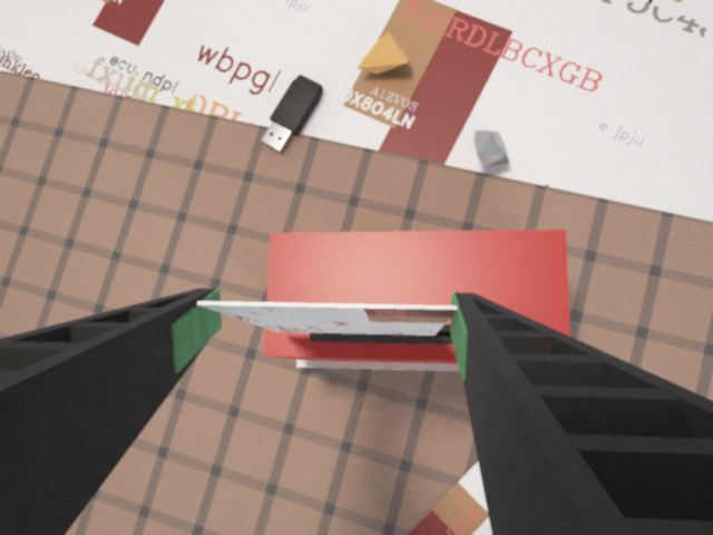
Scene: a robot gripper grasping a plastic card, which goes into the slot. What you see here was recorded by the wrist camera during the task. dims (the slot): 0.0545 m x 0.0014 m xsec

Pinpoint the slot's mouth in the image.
(393, 333)
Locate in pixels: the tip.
(355, 332)
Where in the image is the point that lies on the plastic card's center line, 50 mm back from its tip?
(341, 320)
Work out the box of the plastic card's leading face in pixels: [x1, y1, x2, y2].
[281, 329, 430, 335]
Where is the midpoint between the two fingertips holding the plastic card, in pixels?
(334, 310)
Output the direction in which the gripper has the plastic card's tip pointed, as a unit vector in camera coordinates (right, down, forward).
[0.07, 0.17, 0.98]
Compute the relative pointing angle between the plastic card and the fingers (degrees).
22°
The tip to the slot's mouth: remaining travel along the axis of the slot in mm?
Can't tell exactly from nearly end-on: about 1 to 24 mm. A look from the side would settle it.
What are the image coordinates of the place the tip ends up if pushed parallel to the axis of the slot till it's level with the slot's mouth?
(357, 333)
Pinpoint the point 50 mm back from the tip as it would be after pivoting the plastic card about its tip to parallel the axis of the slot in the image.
(325, 319)
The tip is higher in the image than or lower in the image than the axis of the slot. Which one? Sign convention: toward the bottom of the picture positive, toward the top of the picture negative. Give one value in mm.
0.0
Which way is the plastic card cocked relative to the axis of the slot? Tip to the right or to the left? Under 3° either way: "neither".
left
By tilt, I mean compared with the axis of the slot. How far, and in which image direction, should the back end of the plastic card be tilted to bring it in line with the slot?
5° to the left
